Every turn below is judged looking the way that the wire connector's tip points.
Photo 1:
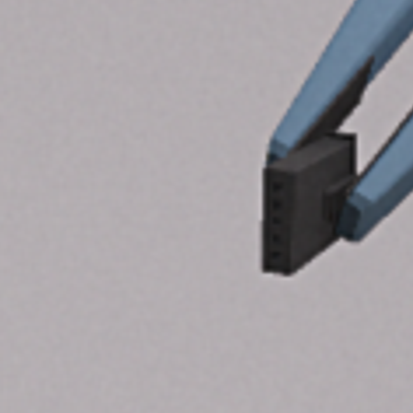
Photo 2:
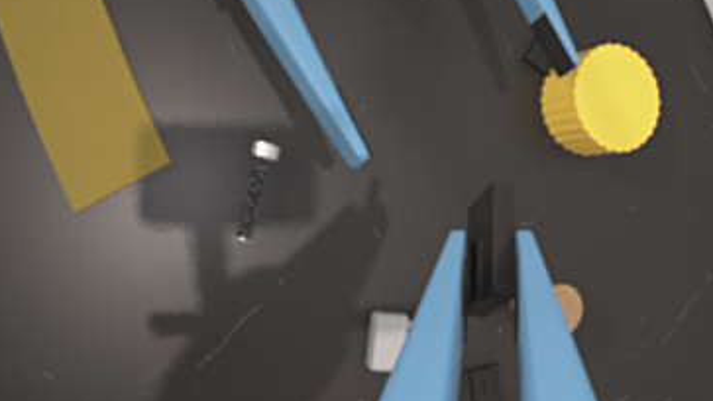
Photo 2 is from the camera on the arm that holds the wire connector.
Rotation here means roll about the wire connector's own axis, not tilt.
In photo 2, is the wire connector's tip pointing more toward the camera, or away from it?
Away
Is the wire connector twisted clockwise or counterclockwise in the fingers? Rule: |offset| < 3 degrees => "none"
Clockwise
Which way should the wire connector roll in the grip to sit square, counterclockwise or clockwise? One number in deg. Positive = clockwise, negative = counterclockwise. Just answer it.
-25
